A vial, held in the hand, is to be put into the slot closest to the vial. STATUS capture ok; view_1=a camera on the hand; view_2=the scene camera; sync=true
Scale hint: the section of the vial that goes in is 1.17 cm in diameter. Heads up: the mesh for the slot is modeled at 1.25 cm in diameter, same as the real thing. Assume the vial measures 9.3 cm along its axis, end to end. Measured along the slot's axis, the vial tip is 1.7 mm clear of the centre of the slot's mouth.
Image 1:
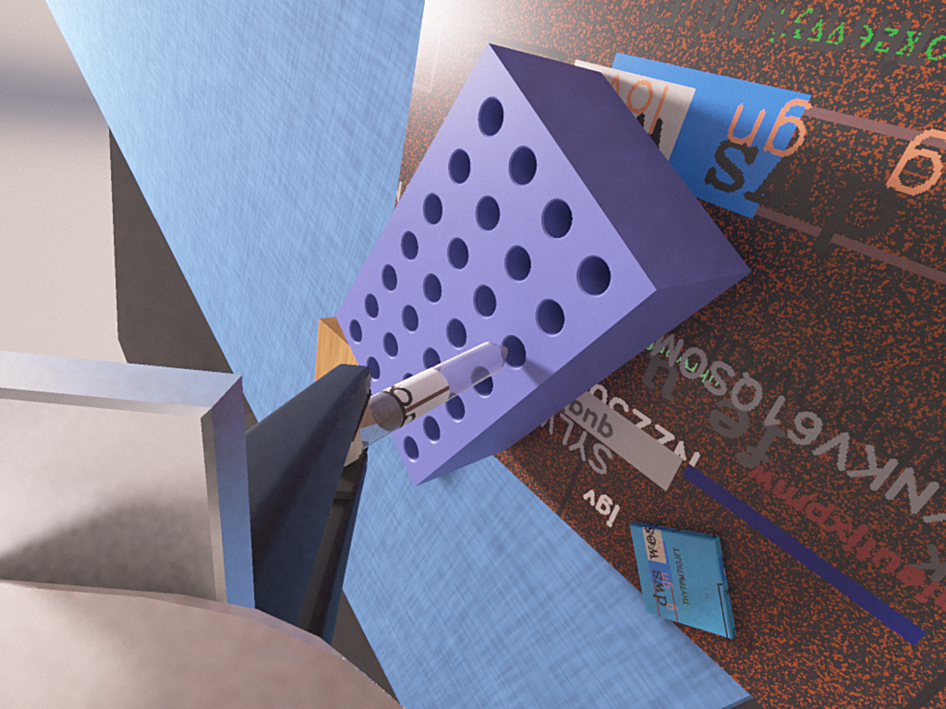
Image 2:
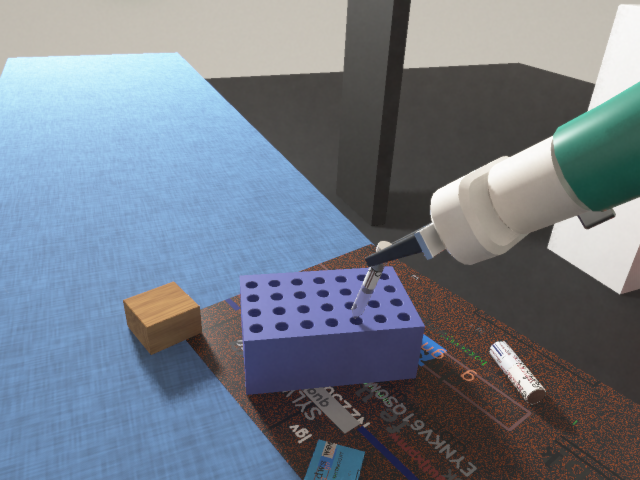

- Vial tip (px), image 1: [504, 350]
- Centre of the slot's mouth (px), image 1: [513, 352]
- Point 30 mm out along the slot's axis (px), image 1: [452, 367]
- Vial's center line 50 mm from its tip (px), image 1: [426, 390]
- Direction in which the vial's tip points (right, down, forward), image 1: [0.53, -0.26, 0.81]
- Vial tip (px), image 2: [354, 317]
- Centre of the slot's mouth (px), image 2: [356, 320]
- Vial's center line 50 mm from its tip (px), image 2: [370, 281]
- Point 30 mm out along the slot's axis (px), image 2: [358, 294]
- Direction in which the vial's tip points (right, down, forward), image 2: [-0.25, 0.74, 0.62]
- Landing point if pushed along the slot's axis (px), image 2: [354, 319]
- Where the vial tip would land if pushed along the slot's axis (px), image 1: [507, 349]
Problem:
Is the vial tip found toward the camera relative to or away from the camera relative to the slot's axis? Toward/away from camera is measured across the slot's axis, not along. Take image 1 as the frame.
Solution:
Away
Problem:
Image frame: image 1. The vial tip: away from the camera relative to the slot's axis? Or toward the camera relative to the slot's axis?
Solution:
Away
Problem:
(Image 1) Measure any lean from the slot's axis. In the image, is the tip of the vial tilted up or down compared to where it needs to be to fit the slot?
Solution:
up
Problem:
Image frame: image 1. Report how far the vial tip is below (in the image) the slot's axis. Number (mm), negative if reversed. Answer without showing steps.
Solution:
-2
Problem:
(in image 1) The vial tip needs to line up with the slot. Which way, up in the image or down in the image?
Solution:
Down
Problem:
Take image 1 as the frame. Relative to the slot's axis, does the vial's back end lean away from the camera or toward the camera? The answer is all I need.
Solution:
Toward
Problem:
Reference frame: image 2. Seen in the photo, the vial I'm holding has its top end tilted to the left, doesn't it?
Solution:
No
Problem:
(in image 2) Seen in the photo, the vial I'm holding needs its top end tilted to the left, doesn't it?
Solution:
Yes
